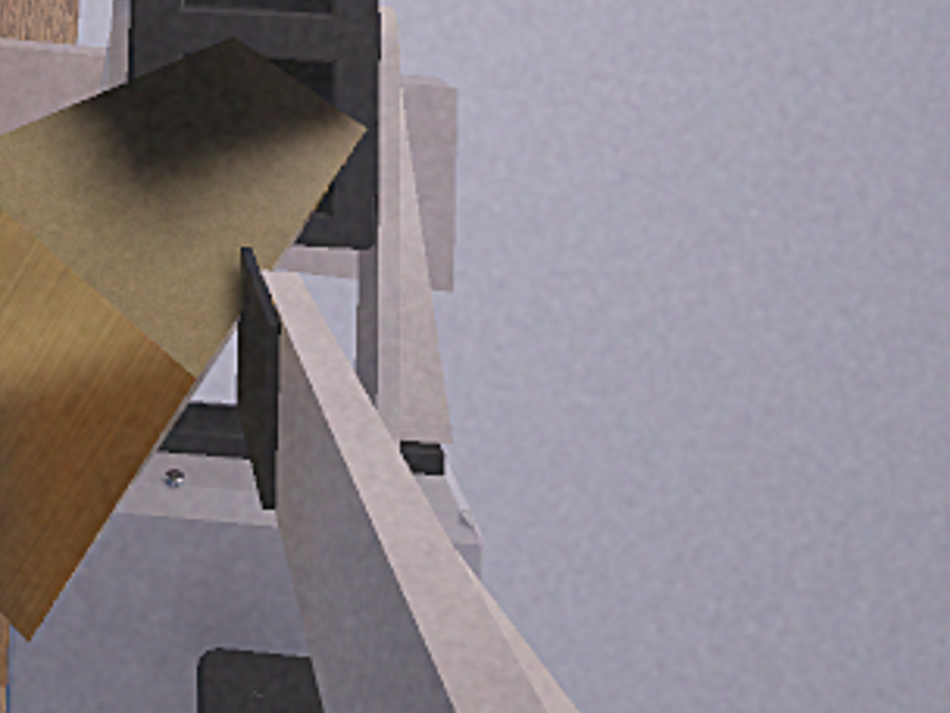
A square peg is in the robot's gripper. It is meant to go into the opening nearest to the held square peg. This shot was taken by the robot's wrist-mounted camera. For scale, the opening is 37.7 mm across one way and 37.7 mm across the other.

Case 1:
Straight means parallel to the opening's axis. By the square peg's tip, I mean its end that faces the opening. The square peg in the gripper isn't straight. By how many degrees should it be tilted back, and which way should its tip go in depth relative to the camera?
7.7°, tip toward the camera

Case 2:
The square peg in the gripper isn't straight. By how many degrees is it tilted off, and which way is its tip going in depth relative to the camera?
7.7°, tip away from the camera

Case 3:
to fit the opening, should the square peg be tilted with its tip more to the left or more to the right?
left

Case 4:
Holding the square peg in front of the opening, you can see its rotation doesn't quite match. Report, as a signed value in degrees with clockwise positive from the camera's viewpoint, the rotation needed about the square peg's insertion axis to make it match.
-29.4 degrees

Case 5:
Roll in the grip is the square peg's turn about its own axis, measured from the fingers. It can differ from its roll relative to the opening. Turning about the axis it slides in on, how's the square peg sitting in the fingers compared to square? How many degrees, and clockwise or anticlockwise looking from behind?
29.9 degrees clockwise

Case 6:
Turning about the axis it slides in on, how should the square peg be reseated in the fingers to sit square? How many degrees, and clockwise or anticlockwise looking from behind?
29.9 degrees anticlockwise

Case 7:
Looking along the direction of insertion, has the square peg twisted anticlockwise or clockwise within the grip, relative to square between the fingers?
clockwise
